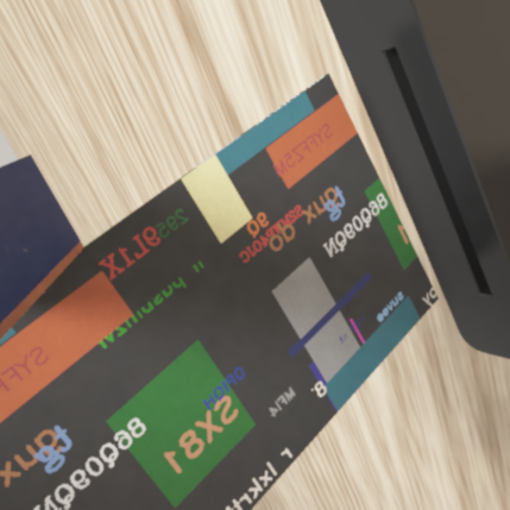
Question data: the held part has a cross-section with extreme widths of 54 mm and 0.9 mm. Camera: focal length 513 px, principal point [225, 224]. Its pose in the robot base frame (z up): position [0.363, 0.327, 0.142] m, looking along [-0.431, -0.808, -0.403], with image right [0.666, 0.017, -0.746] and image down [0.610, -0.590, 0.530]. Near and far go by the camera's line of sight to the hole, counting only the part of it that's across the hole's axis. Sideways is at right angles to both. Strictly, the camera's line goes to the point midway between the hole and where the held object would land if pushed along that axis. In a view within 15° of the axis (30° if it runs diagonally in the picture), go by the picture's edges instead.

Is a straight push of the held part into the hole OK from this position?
Not yet. Tilt the held part's rear end 3° up in the image, pivoting on its tip. Shift the held part 5.0 mm down in the image and 4.3 mm towards the camera. Then slide it straight in.

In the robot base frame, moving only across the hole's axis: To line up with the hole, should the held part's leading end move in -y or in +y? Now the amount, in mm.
+y, 2.6 mm

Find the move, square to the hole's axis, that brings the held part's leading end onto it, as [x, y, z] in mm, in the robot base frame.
[6.0, 2.6, 0.0]

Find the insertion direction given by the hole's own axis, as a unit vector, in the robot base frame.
[0.00, 0.00, -1.00]

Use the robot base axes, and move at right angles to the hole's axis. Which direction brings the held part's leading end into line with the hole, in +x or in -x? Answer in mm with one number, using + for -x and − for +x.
-6.0

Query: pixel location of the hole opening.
[440, 181]

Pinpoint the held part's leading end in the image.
[386, 193]

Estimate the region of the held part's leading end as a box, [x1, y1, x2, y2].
[329, 79, 436, 293]

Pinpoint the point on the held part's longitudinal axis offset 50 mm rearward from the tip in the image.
[204, 361]

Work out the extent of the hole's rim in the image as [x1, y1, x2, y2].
[383, 48, 491, 296]

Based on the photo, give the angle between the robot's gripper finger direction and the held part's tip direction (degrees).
55°

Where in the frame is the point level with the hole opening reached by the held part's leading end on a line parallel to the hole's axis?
[411, 173]
